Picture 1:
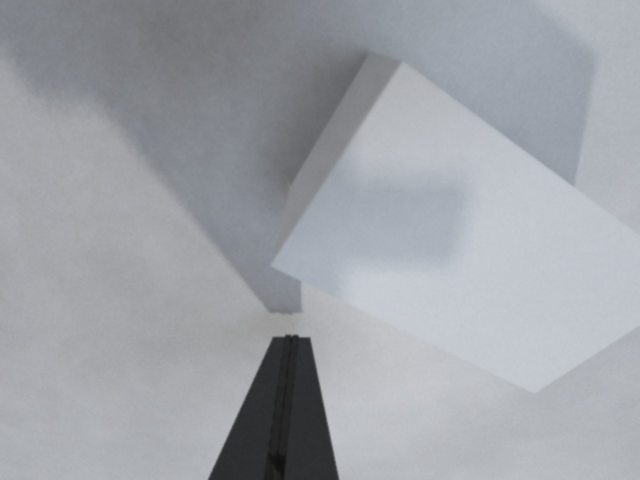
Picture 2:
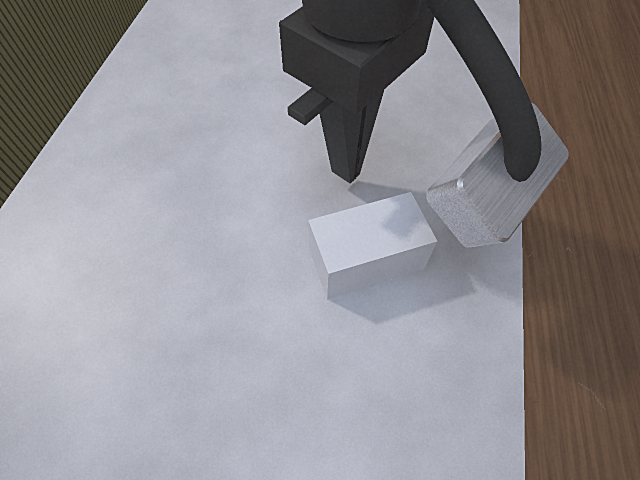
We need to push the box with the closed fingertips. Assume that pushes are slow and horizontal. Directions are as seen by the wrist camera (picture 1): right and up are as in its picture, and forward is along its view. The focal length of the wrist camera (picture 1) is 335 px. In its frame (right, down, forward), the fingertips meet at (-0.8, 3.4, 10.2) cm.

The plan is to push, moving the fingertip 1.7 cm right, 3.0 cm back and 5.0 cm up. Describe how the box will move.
It slides, and turns clockwise by about 40° (seen from above).
